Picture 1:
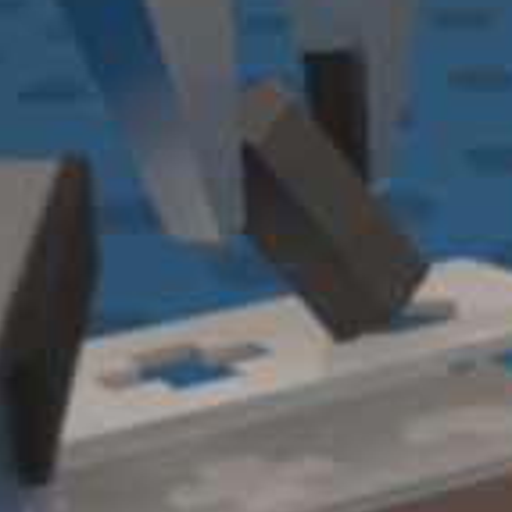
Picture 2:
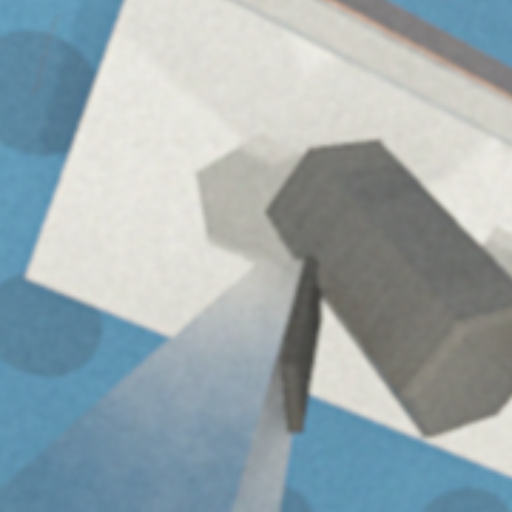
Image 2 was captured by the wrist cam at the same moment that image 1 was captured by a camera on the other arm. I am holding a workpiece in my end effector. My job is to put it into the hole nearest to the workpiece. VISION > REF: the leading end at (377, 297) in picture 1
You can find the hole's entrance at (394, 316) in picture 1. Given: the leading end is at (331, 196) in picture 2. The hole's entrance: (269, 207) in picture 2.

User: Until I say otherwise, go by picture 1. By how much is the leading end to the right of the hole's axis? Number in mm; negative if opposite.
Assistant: -2
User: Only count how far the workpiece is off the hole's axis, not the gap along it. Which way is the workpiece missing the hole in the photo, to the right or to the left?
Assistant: It's missing it to the left.
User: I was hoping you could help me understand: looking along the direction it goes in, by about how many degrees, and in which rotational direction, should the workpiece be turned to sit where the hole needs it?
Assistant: 18° clockwise
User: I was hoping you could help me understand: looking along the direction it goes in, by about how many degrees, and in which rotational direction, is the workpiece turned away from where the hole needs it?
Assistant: 18° counterclockwise
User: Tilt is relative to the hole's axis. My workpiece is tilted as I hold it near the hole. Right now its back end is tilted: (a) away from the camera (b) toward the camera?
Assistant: b
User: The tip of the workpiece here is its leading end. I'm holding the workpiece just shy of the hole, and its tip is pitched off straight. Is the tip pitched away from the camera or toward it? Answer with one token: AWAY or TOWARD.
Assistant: AWAY
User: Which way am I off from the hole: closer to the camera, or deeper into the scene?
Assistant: Closer to the camera.
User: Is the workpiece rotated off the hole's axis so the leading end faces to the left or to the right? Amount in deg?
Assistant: 28° right
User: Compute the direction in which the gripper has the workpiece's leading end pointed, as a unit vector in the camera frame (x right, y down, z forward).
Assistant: [0.56, 0.71, 0.43]
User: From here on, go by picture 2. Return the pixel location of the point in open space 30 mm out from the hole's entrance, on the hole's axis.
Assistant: (232, 323)
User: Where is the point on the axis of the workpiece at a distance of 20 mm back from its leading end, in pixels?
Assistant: (404, 283)
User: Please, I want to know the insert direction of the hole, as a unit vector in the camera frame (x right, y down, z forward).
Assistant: [0.00, -0.53, 0.84]
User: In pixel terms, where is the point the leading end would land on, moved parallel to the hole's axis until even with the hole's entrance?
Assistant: (335, 178)
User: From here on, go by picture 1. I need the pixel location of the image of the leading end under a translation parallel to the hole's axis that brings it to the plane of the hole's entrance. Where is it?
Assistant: (382, 334)
